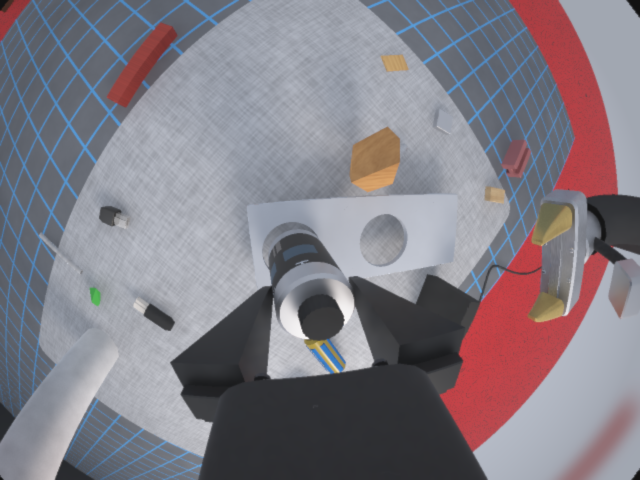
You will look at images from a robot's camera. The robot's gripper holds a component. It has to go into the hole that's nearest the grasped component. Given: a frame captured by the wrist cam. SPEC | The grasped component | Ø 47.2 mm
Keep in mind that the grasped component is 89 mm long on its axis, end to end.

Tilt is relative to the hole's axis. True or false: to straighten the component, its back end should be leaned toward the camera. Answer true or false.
true
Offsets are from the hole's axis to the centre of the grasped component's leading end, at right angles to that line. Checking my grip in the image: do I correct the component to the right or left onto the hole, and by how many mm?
Left, 2 mm
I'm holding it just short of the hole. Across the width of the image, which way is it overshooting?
To the right.
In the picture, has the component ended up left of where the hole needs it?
No
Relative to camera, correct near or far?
Near
